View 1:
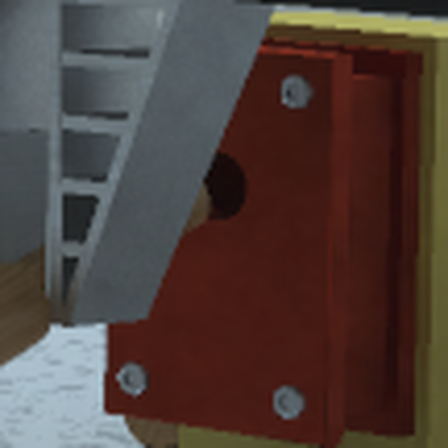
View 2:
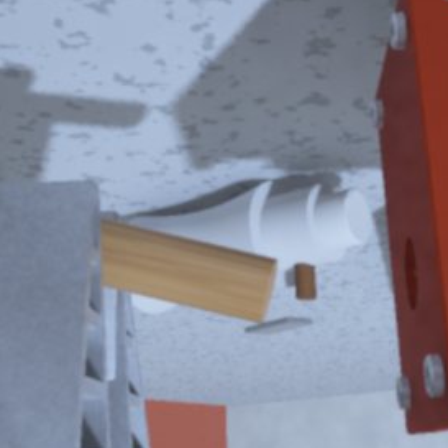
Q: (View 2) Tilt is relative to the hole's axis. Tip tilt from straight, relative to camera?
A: 5° toward the camera.

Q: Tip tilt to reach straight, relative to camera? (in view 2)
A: 5° away from the camera.

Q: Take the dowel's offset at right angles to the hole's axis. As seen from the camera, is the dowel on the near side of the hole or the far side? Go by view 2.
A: far

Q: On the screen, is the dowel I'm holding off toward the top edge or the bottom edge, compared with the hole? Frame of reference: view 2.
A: bottom

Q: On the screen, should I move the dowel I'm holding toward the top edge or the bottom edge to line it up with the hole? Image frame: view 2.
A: top

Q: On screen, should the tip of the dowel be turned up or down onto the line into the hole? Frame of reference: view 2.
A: up

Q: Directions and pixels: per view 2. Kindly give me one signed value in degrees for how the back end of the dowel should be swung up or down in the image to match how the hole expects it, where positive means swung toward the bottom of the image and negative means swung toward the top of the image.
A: +17°
